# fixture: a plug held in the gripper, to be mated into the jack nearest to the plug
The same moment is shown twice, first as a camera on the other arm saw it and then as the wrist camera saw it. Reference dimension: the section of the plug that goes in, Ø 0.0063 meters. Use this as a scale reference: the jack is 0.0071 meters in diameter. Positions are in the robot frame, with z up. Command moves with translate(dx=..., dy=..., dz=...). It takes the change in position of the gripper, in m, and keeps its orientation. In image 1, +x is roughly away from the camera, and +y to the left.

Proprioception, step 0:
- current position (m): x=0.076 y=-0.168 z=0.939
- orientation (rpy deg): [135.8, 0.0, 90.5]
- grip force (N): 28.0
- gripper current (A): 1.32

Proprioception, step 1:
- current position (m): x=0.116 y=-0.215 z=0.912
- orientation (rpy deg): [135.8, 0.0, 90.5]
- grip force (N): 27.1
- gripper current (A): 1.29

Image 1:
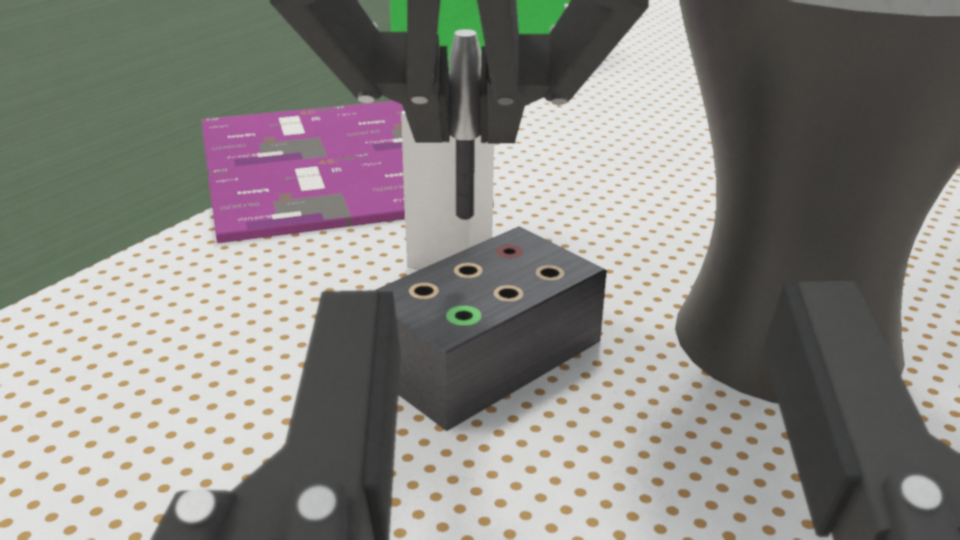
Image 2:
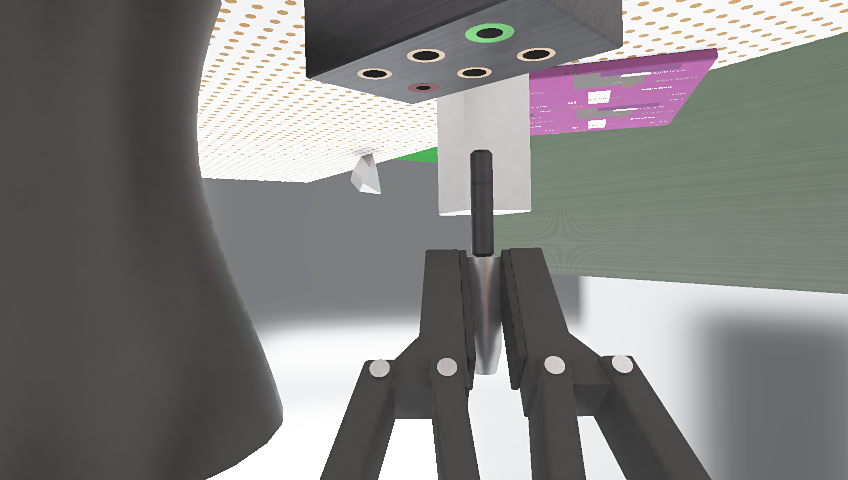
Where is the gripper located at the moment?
x=0.116 y=-0.215 z=0.912

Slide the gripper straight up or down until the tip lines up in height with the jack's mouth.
translate(dx=0.000, dy=0.000, dz=-0.023)

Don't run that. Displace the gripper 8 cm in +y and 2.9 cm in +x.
translate(dx=0.029, dy=0.080, dz=0.000)
